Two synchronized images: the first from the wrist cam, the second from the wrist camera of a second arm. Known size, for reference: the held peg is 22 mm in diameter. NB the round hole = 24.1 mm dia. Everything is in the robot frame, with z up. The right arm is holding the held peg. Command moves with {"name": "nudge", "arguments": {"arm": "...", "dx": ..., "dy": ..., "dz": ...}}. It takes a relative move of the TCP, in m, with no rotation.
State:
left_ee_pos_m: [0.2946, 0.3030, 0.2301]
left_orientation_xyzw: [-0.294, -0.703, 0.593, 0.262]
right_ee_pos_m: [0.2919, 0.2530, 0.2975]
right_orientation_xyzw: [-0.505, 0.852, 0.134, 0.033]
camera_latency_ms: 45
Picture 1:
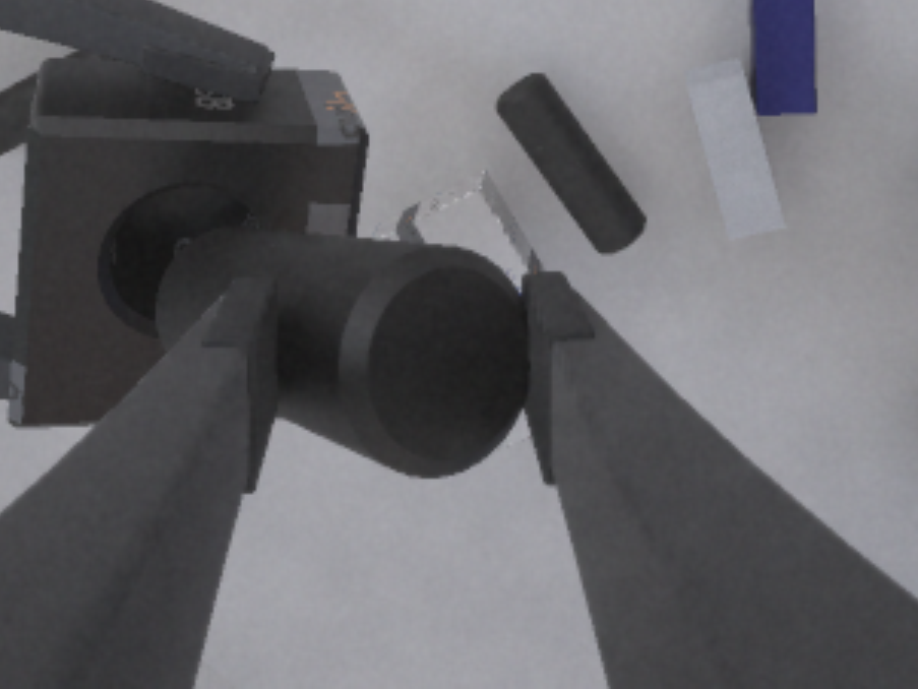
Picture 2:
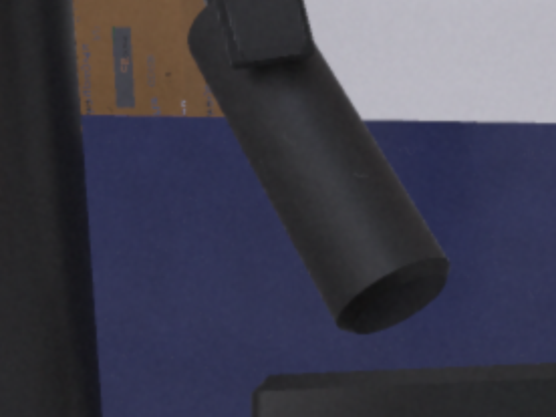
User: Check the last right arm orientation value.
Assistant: [-0.505, 0.852, 0.134, 0.033]
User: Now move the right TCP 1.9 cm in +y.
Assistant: {"name": "nudge", "arguments": {"arm": "right", "dx": 0.0000, "dy": 0.0190, "dz": 0.0000}}
